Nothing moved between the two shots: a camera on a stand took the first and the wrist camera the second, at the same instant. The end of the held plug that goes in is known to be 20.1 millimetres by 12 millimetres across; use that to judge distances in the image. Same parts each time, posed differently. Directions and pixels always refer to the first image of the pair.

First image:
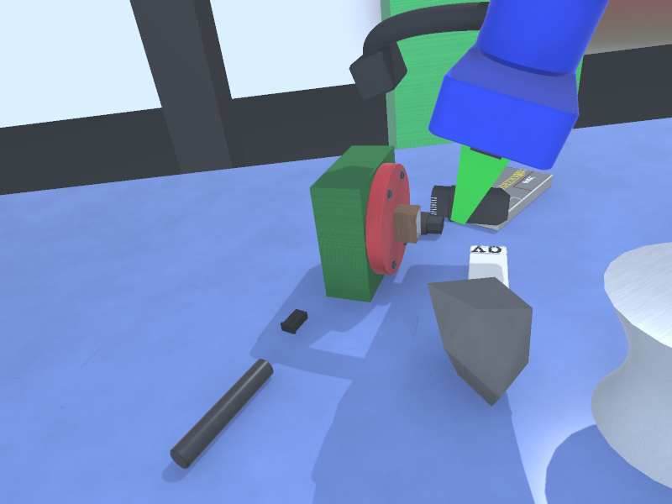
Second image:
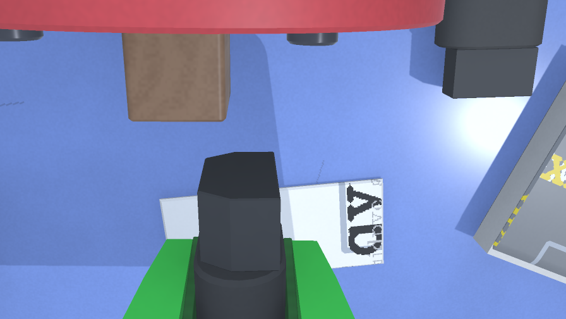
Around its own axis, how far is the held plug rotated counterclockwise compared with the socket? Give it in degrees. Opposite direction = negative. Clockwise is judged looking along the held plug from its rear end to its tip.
0
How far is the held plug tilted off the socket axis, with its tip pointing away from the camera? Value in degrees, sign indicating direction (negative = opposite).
-1
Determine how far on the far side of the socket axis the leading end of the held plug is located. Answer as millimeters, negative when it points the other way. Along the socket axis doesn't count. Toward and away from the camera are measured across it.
3
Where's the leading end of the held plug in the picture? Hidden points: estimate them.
[432, 202]
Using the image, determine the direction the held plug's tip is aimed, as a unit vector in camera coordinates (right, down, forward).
[-0.93, -0.11, 0.35]
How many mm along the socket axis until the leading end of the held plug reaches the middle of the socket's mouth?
8 mm

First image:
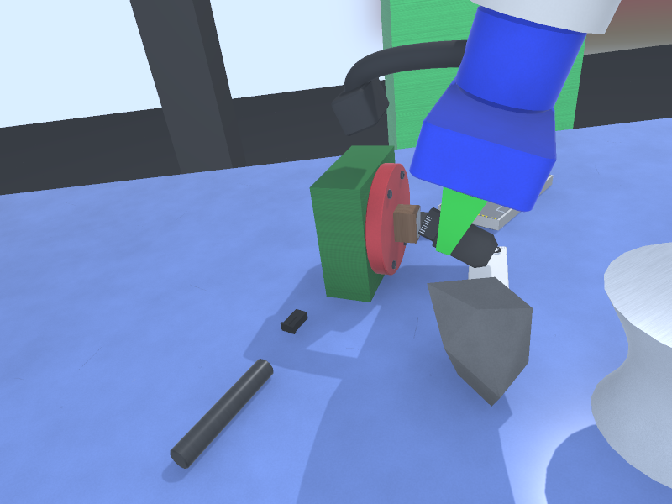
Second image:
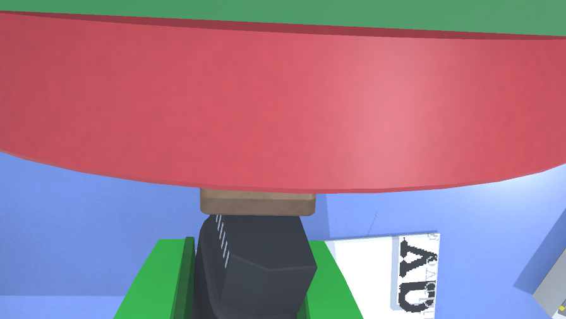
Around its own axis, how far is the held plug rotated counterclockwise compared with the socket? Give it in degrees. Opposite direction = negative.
-14
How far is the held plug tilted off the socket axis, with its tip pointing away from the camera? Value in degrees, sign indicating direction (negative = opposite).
-3
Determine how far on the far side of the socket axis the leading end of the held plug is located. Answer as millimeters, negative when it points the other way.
0
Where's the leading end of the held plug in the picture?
[424, 221]
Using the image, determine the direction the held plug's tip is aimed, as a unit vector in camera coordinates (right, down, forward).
[-0.84, -0.47, 0.27]
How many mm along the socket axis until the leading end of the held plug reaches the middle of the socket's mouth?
4 mm

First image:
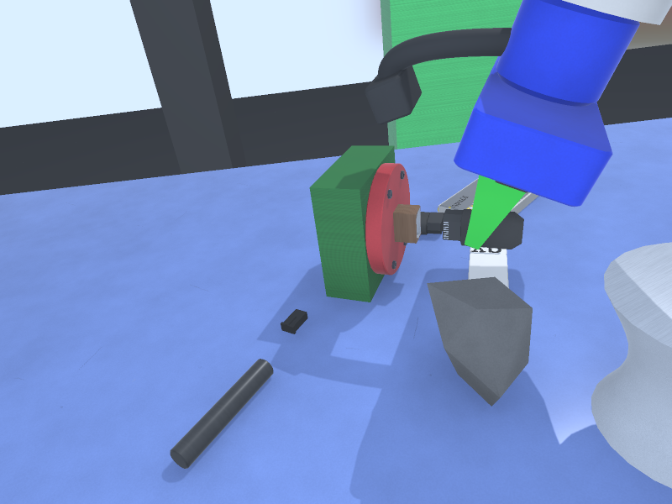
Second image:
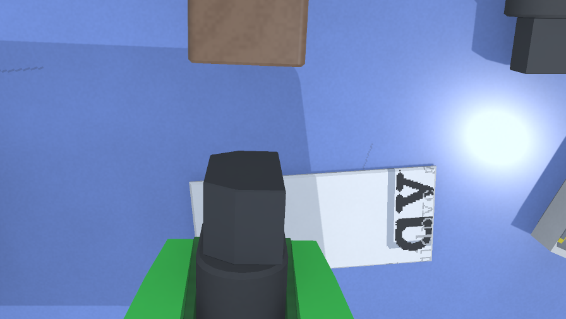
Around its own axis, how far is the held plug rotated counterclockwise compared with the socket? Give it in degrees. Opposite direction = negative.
0
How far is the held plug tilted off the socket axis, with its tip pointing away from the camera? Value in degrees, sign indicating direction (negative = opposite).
0
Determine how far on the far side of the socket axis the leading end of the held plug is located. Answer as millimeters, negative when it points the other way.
0
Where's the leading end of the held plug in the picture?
[444, 226]
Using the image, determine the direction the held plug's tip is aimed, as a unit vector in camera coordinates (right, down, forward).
[-0.92, -0.09, 0.37]
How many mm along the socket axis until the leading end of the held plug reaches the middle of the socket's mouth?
18 mm

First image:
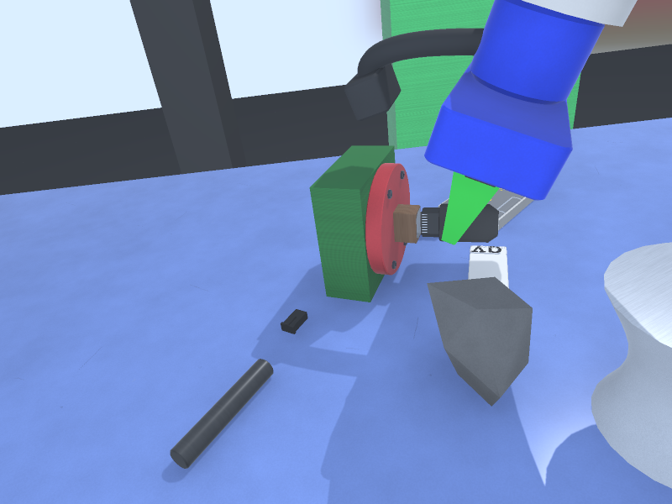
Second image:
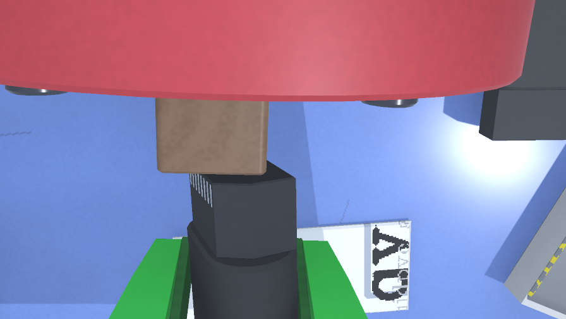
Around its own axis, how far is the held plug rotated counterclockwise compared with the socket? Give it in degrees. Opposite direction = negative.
-21
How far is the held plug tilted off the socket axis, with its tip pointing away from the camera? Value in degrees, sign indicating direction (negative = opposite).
-3
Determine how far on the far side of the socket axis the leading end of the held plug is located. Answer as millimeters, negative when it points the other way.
3
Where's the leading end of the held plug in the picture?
[422, 222]
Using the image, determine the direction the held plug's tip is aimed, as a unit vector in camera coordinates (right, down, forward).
[-0.94, -0.04, 0.33]
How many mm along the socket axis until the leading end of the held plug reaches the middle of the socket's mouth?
2 mm

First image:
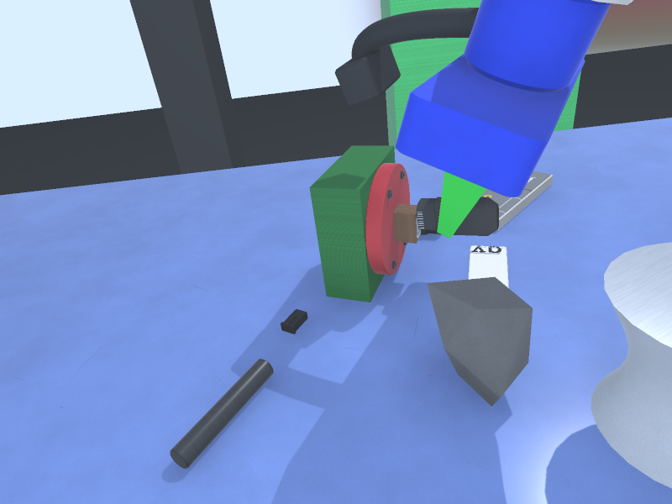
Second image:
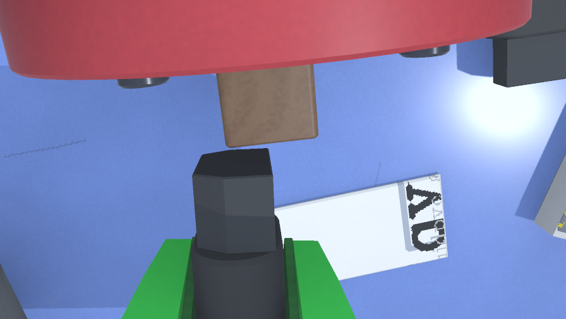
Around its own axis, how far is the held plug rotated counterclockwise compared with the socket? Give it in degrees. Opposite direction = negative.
1
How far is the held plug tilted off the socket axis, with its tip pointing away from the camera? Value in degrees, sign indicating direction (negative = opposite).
6
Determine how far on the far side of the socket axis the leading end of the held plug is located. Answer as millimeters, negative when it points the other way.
-11
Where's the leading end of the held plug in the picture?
[419, 215]
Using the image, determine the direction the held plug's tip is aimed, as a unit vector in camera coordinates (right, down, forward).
[-0.89, -0.05, 0.46]
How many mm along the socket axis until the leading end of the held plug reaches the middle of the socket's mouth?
3 mm
